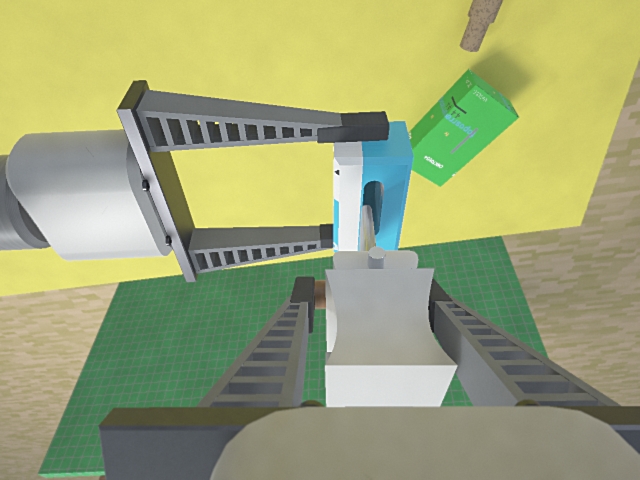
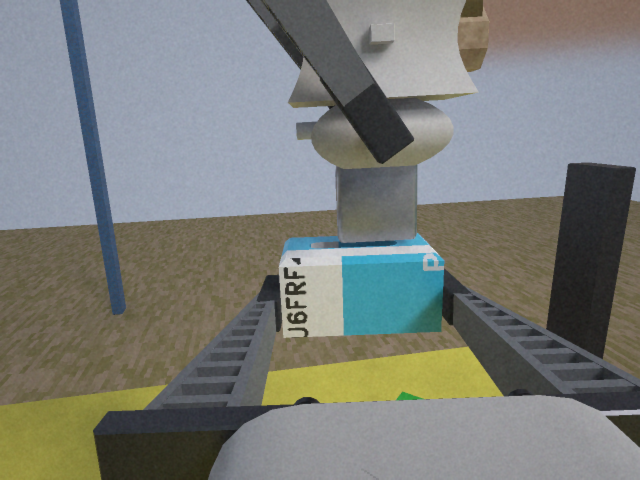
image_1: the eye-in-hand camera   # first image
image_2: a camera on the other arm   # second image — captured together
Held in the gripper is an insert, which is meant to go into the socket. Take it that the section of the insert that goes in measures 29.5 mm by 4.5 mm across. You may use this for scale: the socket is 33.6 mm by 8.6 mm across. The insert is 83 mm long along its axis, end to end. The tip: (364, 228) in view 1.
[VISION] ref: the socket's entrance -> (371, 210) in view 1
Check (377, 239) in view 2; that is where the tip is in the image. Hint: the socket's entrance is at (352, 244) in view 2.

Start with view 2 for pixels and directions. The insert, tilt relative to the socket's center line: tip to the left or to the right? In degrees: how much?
1 deg right
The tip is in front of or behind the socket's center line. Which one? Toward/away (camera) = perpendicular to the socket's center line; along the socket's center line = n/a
in front
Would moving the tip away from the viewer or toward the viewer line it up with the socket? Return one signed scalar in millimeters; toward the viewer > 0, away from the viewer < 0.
-1.7
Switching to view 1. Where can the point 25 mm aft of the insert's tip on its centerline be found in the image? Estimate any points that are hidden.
(368, 269)
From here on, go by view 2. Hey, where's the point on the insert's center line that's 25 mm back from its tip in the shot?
(376, 172)
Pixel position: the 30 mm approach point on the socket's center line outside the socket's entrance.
(351, 164)
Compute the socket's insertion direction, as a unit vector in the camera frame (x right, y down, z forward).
[0.04, 0.96, 0.27]
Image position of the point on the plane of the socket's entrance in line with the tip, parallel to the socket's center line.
(377, 245)
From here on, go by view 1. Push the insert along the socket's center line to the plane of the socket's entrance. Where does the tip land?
(364, 225)
